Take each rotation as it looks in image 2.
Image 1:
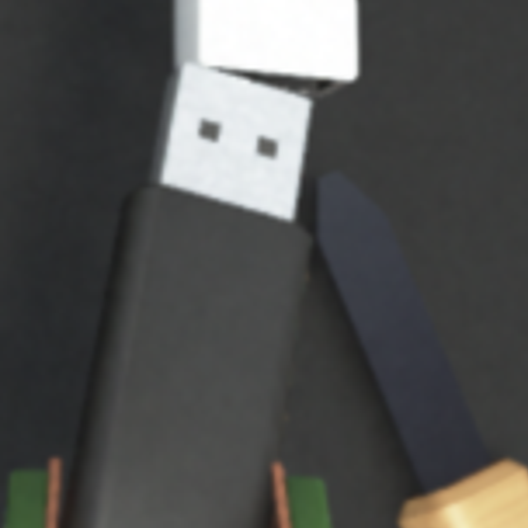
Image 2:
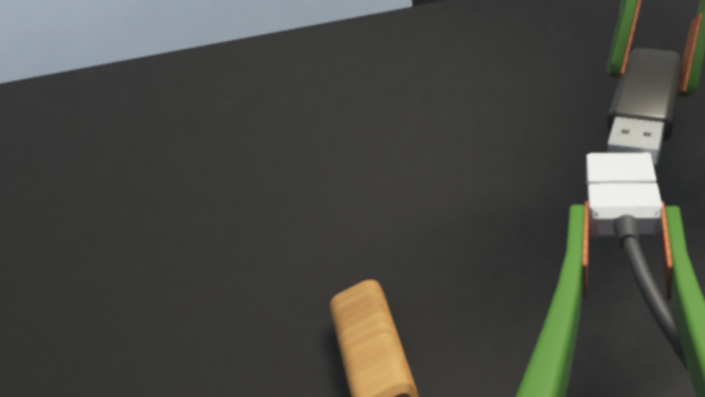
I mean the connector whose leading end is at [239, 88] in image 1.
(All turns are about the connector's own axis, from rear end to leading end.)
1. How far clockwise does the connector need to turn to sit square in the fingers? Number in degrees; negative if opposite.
17.0
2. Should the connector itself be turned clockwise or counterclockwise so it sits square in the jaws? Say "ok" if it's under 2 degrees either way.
clockwise
